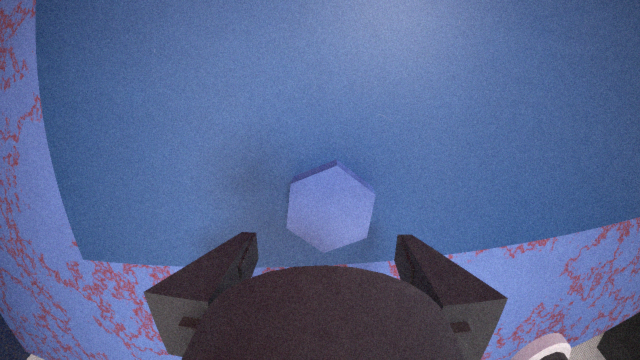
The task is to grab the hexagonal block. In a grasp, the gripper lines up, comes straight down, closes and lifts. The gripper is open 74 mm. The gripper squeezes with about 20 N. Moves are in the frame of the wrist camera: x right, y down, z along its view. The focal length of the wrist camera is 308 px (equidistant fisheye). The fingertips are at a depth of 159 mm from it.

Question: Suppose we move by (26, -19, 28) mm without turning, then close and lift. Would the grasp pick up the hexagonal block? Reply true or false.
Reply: false

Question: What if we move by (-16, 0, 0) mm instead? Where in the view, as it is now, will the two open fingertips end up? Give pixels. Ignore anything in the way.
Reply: (230, 244) and (367, 248)

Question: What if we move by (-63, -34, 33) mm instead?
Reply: (177, 181) and (284, 183)

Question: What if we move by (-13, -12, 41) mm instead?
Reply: (251, 214) and (362, 216)

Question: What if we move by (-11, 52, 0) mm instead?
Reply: (242, 329) and (371, 334)

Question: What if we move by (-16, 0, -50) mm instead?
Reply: (194, 269) and (386, 277)

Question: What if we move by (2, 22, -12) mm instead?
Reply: (257, 290) and (402, 292)
